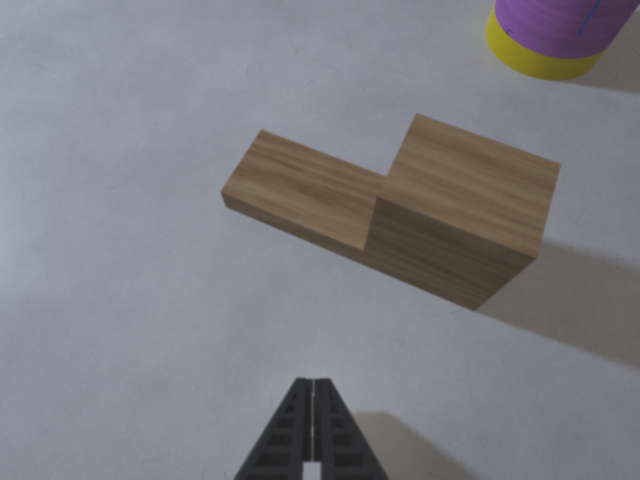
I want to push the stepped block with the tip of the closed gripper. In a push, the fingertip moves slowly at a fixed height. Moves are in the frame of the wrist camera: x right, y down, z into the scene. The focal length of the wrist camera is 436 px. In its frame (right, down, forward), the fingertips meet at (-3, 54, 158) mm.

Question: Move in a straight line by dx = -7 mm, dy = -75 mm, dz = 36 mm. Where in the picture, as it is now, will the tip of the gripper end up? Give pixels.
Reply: (298, 193)

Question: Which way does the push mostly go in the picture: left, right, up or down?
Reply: up

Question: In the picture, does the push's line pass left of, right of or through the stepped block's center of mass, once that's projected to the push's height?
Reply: Left of it

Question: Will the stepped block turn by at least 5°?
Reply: Yes.

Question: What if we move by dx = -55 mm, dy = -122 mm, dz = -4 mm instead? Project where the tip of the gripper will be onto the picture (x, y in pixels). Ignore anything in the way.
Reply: (157, 46)

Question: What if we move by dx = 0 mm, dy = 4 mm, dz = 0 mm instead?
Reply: (313, 400)

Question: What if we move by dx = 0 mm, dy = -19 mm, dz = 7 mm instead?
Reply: (313, 333)

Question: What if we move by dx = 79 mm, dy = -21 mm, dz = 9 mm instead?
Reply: (520, 326)
